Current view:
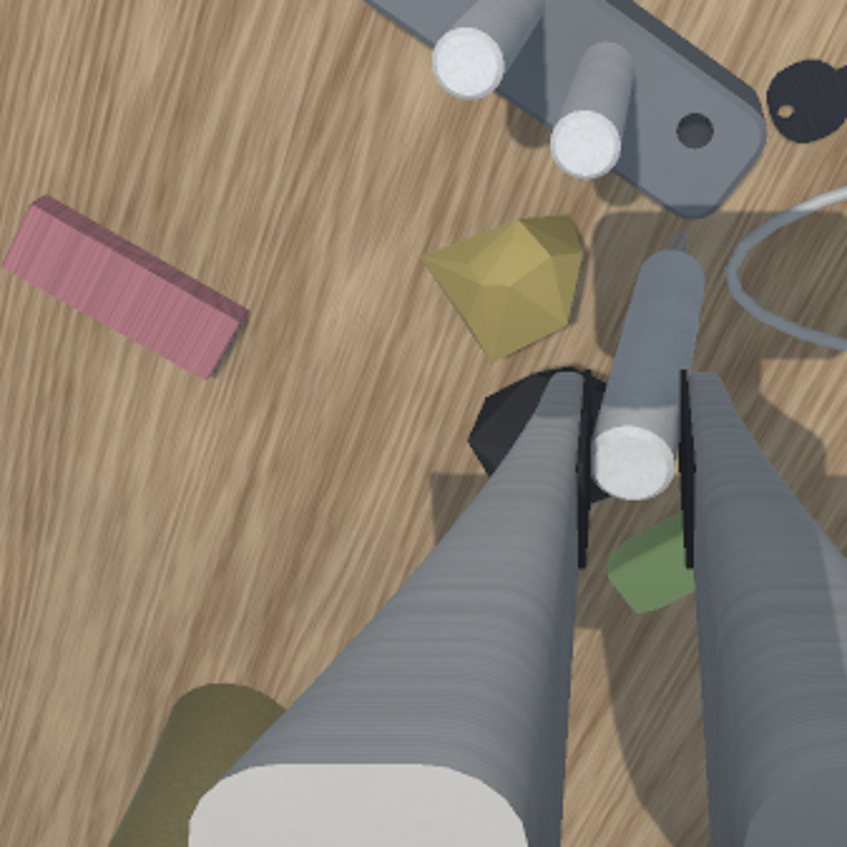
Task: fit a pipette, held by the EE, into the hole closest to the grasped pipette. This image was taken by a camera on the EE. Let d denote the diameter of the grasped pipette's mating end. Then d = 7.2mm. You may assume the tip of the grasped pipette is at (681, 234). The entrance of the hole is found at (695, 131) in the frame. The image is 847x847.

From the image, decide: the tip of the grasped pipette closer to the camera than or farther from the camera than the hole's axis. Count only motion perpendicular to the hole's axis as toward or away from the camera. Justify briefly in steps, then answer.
Tip at (681, 234), hole at (695, 131)
Gap along the axis ≈ 36.7 mm
Pushed straight in, it lands at (682, 178)
Its miss has a component of 47.6 px farther from the camera
Scale that way ≈ 4.25 px/mm
Offset = 47.6 / 4.25 = 11.2 mm
Answer: farther

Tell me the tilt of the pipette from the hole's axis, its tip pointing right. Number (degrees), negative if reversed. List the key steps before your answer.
Tip at (681, 234)
50 mm back along its center line: (655, 353)
If it were straight, that would be at (681, 341)
The difference has a component of 25.8 px left
At about 6.16 px/mm, that's 25.8 / 6.16 = 4.2 mm
Its rear end leans asin(4.2 / 50) = 5° that way, so its tip points right
Answer: 5

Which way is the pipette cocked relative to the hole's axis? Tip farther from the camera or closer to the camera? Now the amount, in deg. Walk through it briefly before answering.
Tip at (681, 234)
50 mm back along its center line: (655, 353)
If it were straight, that would be at (681, 341)
The difference has a component of 12.2 px farther from the camera
At about 5.55 px/mm, that's 12.2 / 5.55 = 2.2 mm
Its rear end leans asin(2.2 / 50) = 3° that way, so its tip points closer to the camera
Answer: closer, 3°

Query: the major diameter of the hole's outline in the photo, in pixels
37 px

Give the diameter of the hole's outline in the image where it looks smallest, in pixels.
36 px

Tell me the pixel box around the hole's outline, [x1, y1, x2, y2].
[676, 113, 713, 148]

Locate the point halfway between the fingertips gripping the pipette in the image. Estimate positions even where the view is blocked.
(635, 415)

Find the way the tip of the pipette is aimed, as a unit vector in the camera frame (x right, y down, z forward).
[0.12, -0.44, 0.89]

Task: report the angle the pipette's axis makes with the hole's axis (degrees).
5°
